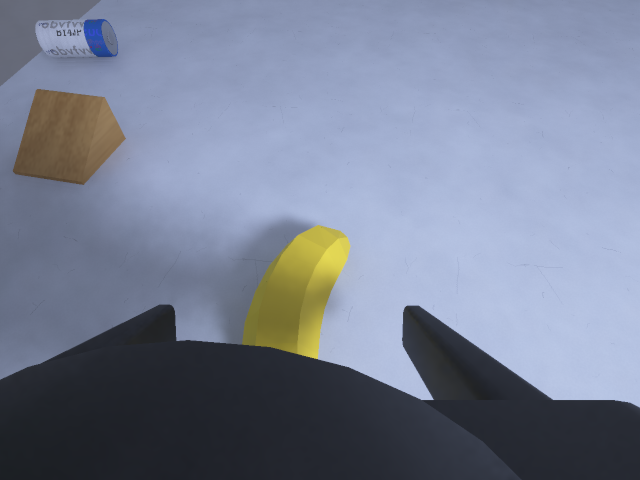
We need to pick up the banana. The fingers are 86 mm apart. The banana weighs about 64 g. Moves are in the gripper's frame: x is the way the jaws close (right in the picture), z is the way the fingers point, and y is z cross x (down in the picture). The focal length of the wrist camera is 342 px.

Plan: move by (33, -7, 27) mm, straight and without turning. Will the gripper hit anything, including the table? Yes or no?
Yes

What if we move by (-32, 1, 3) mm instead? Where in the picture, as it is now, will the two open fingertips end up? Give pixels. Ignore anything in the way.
(96, 324) and (318, 325)
